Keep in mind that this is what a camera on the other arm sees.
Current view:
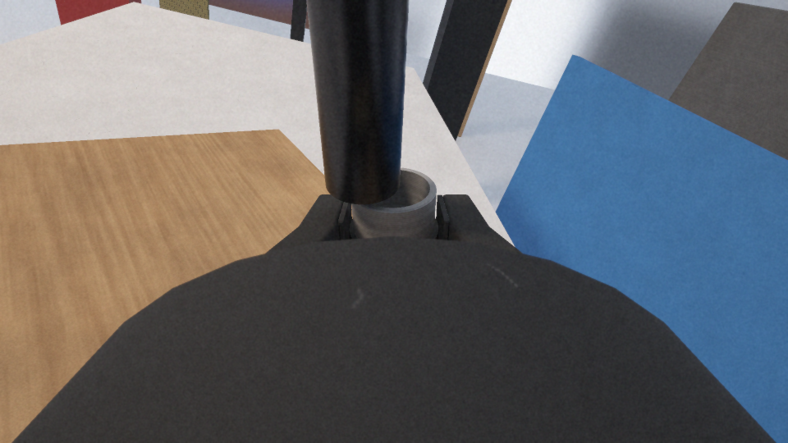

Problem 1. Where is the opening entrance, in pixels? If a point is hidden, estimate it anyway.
[393, 187]

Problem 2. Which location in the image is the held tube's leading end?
[362, 181]

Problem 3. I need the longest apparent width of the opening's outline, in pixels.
73 px

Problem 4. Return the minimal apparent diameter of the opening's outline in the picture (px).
38 px

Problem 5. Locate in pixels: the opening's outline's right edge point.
[429, 186]

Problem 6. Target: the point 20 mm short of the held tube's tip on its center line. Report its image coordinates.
[361, 117]

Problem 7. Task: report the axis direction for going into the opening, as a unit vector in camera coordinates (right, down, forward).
[0.01, 0.81, 0.59]

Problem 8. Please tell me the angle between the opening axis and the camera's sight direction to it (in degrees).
58.8°

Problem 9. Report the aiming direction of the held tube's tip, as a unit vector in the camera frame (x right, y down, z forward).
[-0.03, 0.76, 0.65]

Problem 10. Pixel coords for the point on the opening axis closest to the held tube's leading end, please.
[393, 175]

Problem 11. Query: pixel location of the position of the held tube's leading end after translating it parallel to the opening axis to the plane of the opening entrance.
[363, 193]

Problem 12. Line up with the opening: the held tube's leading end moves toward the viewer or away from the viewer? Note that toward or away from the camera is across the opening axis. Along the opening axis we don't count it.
Away

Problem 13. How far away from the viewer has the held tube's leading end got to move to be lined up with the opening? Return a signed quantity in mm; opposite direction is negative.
3

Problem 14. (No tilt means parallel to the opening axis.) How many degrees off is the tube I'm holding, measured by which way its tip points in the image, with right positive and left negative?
-2.1°

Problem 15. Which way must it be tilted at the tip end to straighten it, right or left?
right

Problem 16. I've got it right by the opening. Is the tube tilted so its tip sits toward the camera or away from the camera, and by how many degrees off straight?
Tip away from the camera, 4.1°

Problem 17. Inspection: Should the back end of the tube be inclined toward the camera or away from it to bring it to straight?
The back end should be inclined 4.1° away from the camera.
